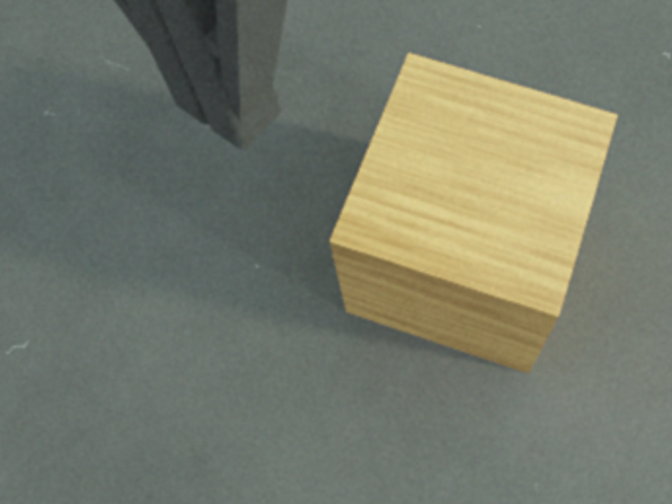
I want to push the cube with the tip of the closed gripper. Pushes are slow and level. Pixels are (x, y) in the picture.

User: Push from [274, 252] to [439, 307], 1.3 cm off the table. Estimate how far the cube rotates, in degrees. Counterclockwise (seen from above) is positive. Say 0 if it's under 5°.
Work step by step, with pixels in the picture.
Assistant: In the picture, it goes mostly right.
The center of mass is at [471, 220]. Projected to the push's height, it's at [469, 236].
The push's line passes below the center of mass.
Pushing right, below the center of mass, turns it counterclockwise.
Answer: 48
